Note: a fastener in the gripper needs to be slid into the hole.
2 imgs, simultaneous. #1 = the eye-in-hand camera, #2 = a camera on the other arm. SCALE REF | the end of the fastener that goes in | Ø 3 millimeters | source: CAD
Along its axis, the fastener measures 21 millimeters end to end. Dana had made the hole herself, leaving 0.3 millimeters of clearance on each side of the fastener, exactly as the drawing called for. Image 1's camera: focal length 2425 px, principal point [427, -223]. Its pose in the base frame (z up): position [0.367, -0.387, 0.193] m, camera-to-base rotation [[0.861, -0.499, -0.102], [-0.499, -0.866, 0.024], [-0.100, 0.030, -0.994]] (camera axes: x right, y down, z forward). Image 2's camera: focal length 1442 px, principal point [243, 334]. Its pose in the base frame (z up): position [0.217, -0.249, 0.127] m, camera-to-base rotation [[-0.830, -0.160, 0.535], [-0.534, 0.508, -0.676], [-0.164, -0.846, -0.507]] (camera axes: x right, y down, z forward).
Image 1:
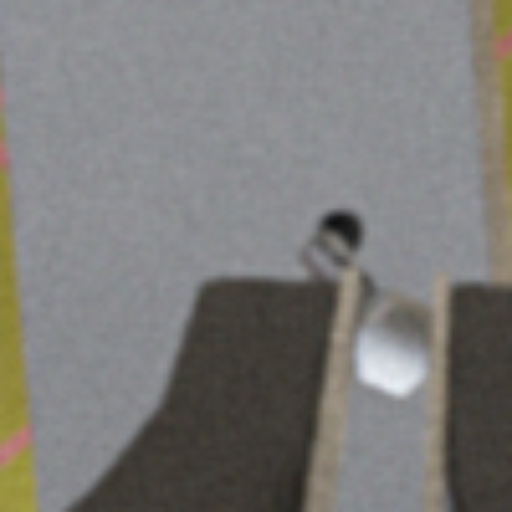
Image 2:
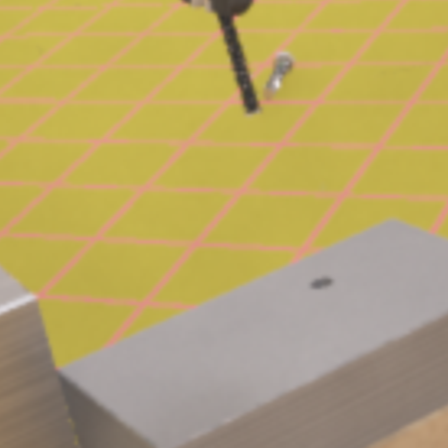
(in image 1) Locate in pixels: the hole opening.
[340, 233]
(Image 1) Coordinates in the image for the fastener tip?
[321, 255]
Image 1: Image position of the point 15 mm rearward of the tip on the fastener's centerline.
[373, 319]
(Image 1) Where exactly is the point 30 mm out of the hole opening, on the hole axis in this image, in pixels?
[313, 338]
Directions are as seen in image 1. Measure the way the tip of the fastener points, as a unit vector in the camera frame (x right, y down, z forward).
[-0.23, -0.04, 0.97]
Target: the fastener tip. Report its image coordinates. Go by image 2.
[253, 113]
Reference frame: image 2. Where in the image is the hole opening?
[321, 283]
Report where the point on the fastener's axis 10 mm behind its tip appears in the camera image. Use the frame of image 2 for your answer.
[233, 45]
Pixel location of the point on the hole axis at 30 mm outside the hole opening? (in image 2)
[283, 98]
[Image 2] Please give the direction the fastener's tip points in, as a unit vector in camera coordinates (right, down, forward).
[0.29, 0.93, 0.21]
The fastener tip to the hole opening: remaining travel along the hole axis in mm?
29.2 mm
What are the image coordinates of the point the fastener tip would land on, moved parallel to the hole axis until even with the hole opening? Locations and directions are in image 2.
[292, 293]
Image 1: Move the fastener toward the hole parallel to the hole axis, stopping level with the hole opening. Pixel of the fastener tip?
[346, 166]
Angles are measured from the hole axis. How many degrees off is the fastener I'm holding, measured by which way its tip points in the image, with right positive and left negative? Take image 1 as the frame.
-14°
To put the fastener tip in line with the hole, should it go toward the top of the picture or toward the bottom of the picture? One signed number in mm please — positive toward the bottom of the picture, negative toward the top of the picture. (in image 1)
4.9
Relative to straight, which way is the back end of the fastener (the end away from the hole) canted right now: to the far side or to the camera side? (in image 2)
Far side
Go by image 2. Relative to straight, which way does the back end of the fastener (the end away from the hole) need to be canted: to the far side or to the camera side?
Camera side
